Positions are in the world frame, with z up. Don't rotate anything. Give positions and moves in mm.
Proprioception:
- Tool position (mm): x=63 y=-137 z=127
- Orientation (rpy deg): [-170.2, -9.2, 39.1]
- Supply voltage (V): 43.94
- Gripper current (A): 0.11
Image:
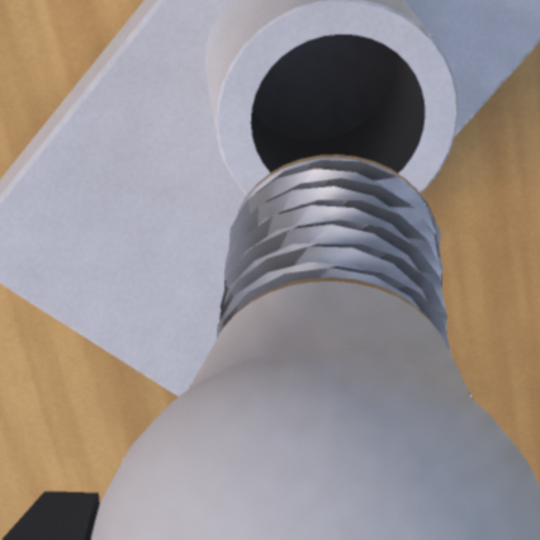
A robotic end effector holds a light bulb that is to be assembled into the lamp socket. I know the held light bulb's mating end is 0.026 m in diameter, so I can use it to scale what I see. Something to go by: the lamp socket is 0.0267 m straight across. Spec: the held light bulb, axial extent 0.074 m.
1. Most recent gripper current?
0.11 A
